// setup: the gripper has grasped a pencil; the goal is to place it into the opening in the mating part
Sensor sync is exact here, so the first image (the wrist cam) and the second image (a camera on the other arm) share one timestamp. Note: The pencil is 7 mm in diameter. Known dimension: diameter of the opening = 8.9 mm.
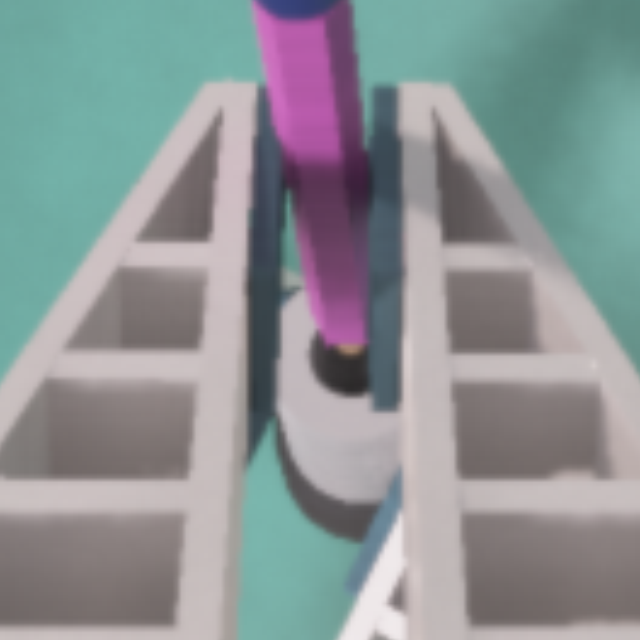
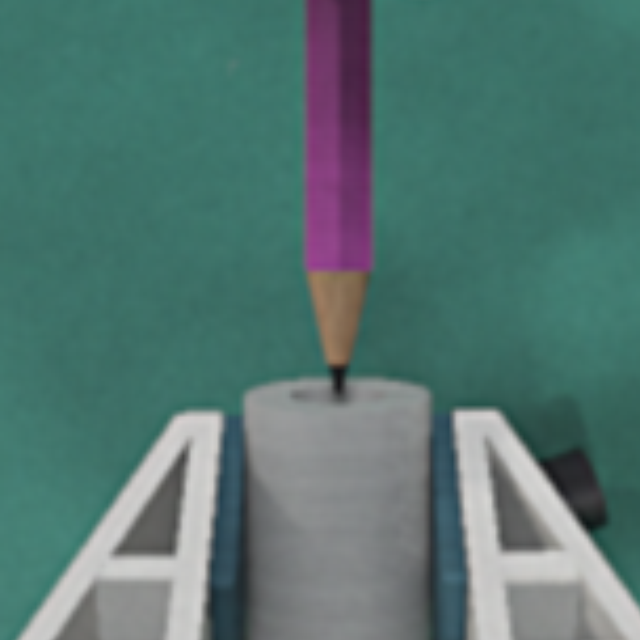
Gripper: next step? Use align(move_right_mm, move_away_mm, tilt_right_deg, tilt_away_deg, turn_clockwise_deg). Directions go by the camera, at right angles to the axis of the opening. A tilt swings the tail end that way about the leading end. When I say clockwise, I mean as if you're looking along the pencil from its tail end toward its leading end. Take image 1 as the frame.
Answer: align(0.0, 0.1, 0, 0, 0)
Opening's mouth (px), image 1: [353, 353]
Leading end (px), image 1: [353, 353]
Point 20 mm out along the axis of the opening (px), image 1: [341, 282]
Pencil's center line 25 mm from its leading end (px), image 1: [339, 262]
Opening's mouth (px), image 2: [338, 394]
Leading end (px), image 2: [338, 393]
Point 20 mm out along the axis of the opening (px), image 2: [337, 177]
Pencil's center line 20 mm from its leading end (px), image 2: [338, 175]
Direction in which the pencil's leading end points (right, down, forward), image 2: [0.00, 1.00, 0.03]
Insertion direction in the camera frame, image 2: [0.00, 1.00, 0.03]
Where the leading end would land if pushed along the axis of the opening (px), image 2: [338, 394]
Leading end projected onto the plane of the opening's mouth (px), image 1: [353, 353]

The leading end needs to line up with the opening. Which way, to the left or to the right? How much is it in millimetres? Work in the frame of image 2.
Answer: 0 mm

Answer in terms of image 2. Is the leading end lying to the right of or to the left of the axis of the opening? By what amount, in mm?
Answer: 0 mm
